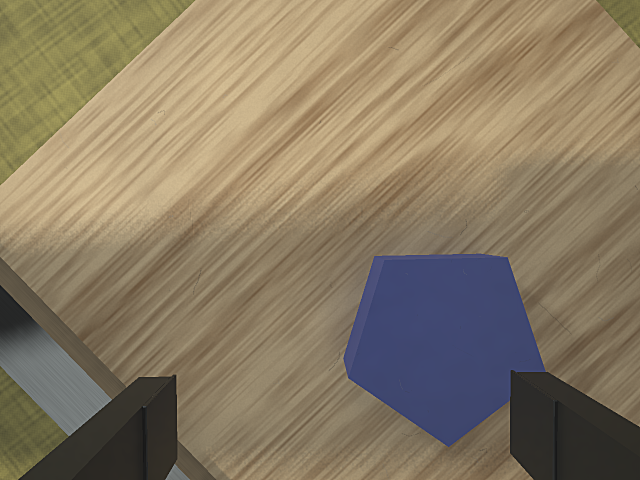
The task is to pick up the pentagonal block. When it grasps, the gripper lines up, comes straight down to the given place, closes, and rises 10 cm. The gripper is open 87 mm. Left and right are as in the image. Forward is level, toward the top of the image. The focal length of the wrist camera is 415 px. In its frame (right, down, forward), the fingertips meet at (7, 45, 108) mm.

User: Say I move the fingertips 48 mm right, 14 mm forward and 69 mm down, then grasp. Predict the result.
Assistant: It's held firmly, and lifts cleanly.

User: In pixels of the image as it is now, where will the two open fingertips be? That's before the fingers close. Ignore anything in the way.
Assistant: (343, 311) and (544, 309)

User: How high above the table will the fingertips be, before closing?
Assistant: 10 mm
